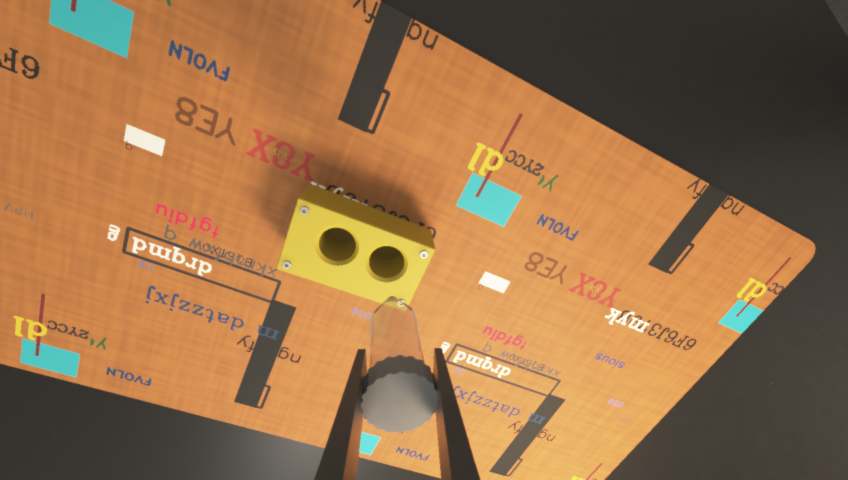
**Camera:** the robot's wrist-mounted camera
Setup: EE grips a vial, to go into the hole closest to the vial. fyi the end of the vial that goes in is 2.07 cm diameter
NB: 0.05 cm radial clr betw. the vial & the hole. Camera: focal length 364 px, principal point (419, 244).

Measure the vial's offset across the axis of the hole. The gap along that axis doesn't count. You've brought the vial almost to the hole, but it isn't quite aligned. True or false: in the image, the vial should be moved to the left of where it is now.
True
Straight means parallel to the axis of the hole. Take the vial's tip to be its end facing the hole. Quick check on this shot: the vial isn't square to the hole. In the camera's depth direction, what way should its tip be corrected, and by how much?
Toward the camera, 1.6°
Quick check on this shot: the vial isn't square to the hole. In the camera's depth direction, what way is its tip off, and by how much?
Away from the camera, 1.6°
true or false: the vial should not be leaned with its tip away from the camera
true
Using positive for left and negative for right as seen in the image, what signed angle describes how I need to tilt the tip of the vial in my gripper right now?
-2.8°
